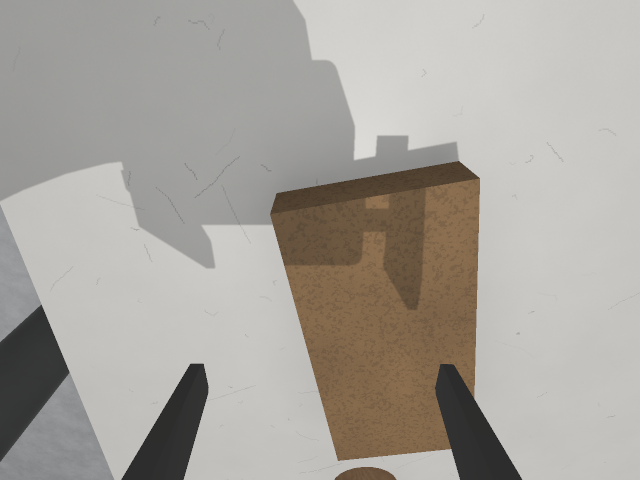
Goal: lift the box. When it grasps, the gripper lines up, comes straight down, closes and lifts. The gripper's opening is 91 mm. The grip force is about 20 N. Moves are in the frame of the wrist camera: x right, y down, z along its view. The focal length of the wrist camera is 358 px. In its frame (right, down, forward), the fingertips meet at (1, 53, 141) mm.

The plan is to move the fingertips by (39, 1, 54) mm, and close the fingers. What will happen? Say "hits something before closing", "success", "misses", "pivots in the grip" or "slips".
hits something before closing

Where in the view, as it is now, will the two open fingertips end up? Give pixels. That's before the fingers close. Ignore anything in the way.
(309, 339) and (477, 339)

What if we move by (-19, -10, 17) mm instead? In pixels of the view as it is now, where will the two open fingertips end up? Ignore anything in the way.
(175, 339) and (382, 339)

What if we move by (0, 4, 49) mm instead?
(235, 348) and (406, 349)

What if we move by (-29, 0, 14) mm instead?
(150, 363) and (360, 363)

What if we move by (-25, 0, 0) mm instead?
(142, 375) and (373, 376)
